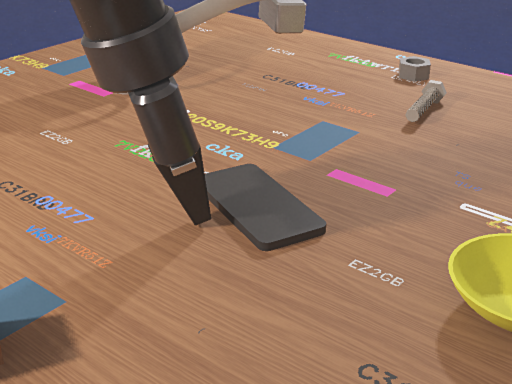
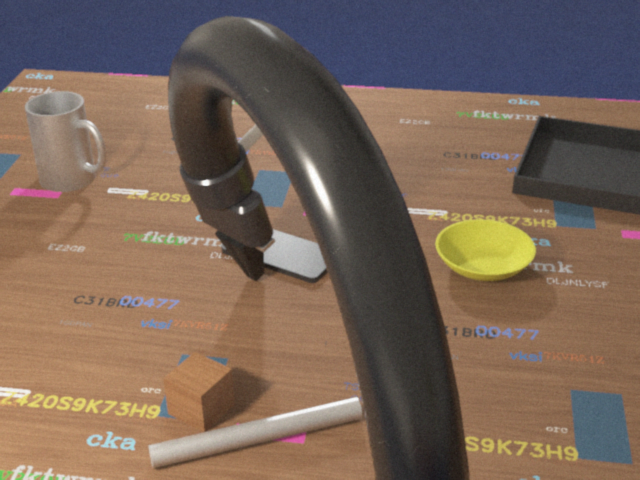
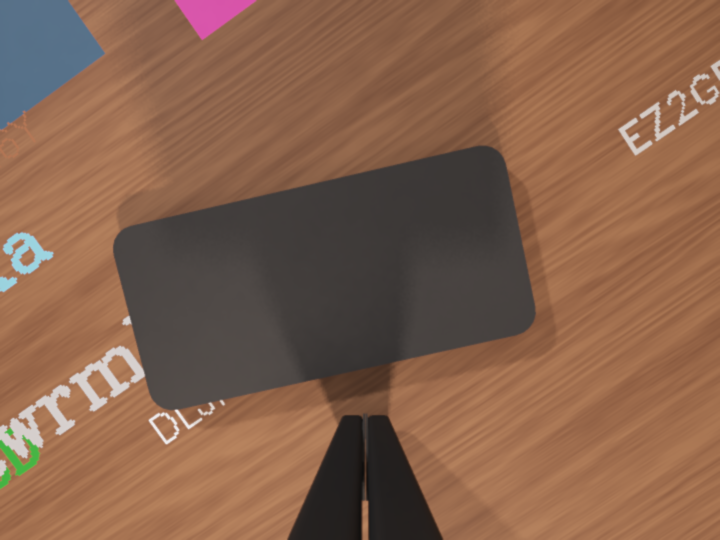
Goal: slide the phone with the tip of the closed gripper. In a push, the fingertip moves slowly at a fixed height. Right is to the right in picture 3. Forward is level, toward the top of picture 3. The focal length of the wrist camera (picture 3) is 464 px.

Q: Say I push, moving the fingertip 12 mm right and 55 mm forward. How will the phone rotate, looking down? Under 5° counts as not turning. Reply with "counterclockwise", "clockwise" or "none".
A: counterclockwise

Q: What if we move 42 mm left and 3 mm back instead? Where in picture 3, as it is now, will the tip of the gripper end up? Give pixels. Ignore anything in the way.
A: (246, 439)
